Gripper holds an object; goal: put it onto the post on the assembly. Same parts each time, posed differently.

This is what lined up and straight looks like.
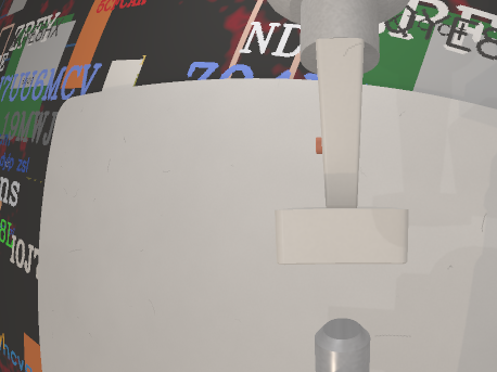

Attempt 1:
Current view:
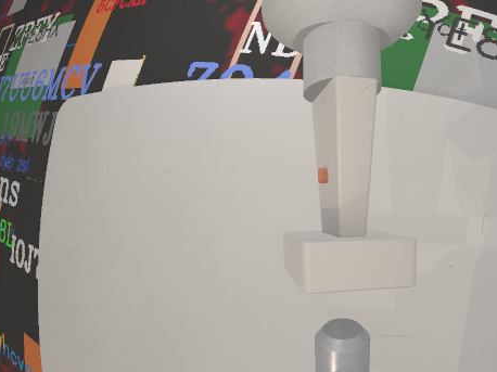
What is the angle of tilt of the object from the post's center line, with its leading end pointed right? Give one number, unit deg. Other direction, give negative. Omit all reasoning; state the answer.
0

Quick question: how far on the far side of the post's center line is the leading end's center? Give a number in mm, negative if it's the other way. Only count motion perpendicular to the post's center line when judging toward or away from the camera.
5.4

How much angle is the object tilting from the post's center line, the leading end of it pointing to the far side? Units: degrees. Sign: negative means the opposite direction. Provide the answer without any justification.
0
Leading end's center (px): (342, 276)

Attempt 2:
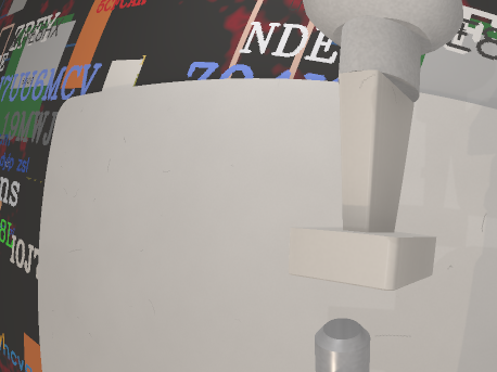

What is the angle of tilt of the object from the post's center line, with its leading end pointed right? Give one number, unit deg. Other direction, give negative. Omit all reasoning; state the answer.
-4

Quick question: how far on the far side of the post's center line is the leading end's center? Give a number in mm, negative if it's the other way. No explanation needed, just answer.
3.8

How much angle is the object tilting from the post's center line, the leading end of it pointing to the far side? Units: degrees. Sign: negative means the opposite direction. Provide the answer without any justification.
-2
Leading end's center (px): (366, 274)

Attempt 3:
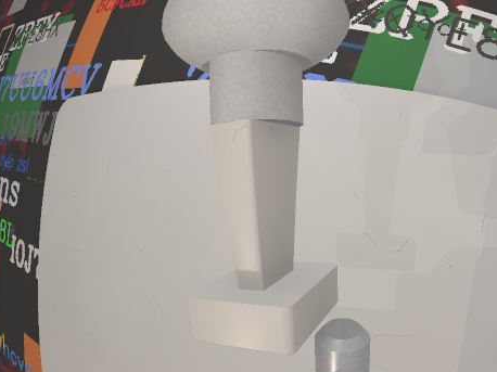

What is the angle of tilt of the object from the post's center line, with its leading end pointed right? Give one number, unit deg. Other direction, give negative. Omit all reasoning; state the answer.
1

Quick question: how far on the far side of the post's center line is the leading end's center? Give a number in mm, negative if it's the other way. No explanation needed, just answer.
2.6

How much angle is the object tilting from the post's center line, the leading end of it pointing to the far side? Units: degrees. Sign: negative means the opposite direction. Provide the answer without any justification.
6
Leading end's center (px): (271, 319)

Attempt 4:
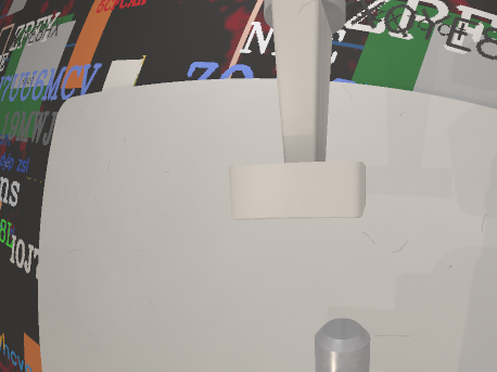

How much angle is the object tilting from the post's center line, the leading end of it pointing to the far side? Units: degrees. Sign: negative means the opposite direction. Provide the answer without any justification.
4
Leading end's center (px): (307, 210)

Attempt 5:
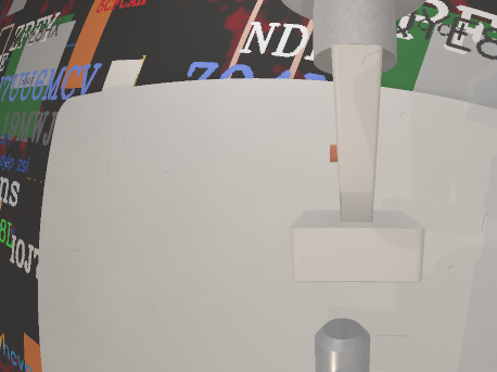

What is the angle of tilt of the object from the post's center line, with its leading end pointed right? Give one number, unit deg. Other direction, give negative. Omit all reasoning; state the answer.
0

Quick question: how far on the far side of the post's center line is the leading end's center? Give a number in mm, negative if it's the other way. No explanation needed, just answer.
-0.3

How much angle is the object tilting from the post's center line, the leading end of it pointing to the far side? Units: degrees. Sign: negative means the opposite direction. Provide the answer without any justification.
5
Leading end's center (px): (355, 262)
